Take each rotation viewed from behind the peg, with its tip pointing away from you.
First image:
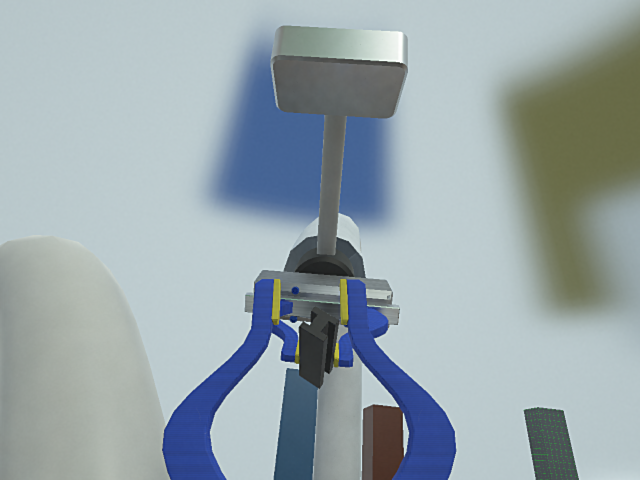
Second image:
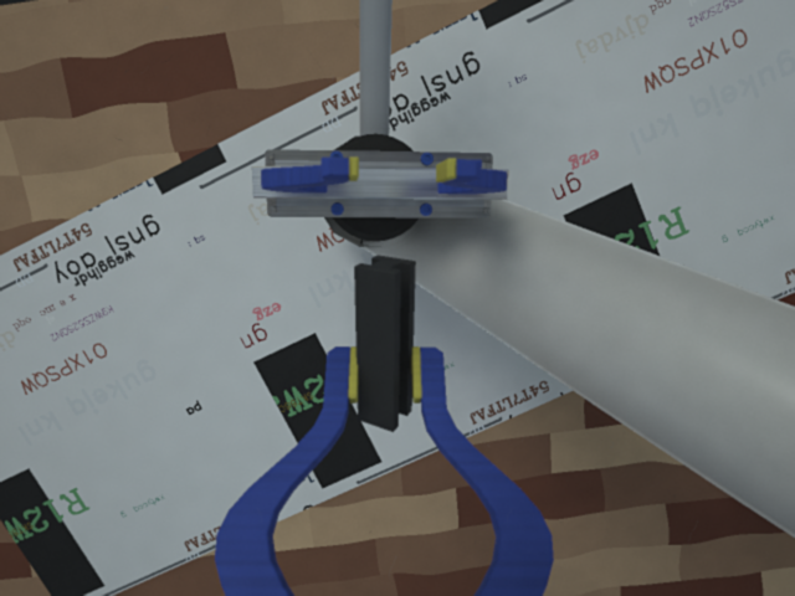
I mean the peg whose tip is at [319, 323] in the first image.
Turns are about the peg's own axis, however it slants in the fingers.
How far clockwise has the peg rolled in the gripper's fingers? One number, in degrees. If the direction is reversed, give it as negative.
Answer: -28.7
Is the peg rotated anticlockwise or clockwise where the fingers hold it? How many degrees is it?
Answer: anticlockwise, 28.7°
